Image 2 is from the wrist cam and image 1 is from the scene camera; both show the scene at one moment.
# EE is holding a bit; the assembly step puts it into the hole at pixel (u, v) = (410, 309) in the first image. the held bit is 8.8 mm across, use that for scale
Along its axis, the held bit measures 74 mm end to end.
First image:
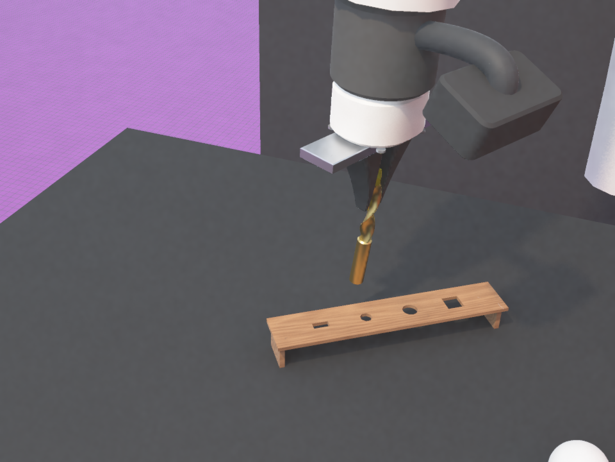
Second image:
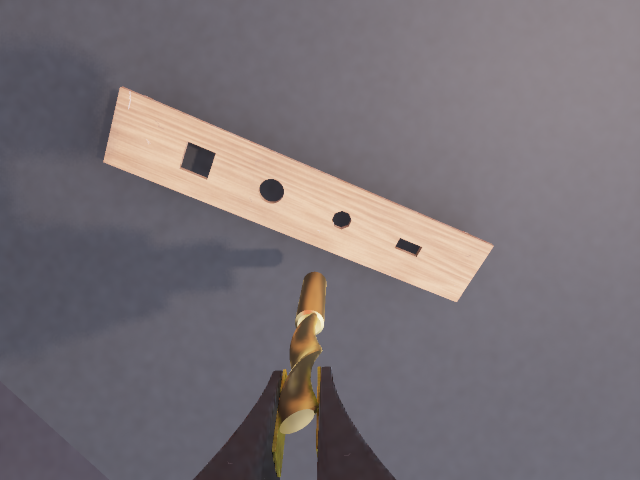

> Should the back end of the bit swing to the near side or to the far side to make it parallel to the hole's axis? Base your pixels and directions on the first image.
Far side
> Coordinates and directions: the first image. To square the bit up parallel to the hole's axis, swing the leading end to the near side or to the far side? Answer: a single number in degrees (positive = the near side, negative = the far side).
3
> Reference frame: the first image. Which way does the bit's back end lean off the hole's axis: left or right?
Right
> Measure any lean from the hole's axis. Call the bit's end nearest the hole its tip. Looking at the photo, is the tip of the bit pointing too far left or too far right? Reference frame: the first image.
It's pointing too far left.
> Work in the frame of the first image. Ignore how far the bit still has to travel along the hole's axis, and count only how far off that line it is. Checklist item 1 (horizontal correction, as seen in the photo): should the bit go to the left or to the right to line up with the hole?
Right
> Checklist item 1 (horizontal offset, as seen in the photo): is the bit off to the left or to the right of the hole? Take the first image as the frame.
Left
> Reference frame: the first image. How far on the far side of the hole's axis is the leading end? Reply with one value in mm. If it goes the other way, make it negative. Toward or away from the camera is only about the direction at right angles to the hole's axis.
10.0
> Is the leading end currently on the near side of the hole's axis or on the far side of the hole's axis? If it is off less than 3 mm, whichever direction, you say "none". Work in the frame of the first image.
Far side
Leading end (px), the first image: (356, 280)
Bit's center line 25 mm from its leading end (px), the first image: (362, 249)
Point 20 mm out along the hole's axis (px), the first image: (413, 283)
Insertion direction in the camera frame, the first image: [-0.02, 0.84, 0.55]
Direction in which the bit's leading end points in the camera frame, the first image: [-0.12, 0.79, 0.60]
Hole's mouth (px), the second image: (271, 191)
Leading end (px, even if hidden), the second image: (314, 281)
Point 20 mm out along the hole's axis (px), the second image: (264, 209)
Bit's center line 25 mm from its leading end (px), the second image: (310, 312)
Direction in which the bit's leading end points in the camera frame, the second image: [0.05, -0.28, 0.96]
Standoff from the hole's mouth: 10.3 mm
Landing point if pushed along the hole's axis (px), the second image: (315, 269)
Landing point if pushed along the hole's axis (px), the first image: (355, 294)
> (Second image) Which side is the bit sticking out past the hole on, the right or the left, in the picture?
right
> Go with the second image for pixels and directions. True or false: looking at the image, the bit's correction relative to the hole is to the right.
False
